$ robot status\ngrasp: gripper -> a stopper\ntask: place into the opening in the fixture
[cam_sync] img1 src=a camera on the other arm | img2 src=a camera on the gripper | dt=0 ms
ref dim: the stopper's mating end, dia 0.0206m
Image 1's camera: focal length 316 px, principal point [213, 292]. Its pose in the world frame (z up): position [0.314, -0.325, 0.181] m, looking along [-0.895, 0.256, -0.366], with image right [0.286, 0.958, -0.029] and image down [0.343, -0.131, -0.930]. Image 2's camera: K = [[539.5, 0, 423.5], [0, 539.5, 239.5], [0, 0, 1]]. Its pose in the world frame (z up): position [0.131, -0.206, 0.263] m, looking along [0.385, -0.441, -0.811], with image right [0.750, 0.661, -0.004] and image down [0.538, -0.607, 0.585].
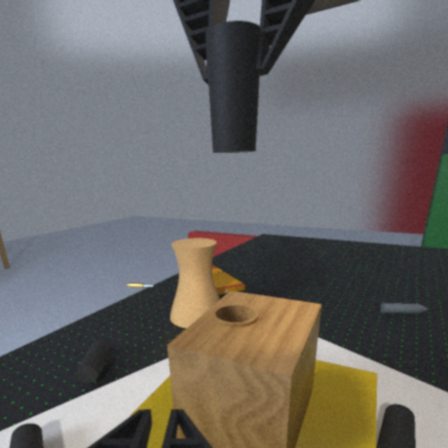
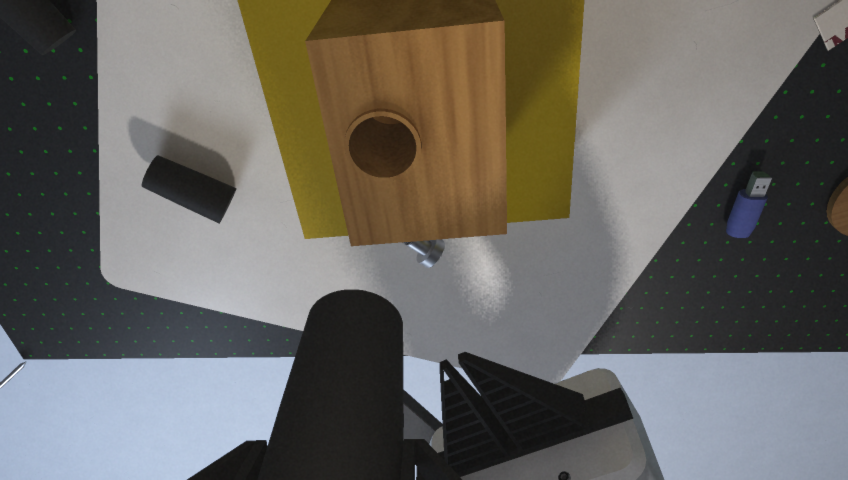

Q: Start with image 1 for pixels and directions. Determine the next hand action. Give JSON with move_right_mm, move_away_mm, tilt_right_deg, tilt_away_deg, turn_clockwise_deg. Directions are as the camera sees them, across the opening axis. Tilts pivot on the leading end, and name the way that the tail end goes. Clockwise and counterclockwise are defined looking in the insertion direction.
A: {"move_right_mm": 0.2, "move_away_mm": -0.1, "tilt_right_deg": 0, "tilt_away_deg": 0, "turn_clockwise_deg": 0}
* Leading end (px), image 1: [234, 151]
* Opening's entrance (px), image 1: [235, 313]
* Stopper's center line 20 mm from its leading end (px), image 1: [233, 99]
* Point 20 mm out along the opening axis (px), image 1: [235, 277]
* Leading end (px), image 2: [355, 325]
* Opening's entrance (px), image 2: [382, 148]
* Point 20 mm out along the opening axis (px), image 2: [378, 179]
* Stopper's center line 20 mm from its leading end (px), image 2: [342, 410]
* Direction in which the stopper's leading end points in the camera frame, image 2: [0.00, -0.59, 0.81]
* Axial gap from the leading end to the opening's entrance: 78.3 mm
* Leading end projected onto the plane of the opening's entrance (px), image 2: [382, 148]
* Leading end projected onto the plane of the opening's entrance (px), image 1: [234, 313]
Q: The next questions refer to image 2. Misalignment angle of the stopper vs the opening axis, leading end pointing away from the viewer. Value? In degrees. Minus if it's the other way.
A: 0
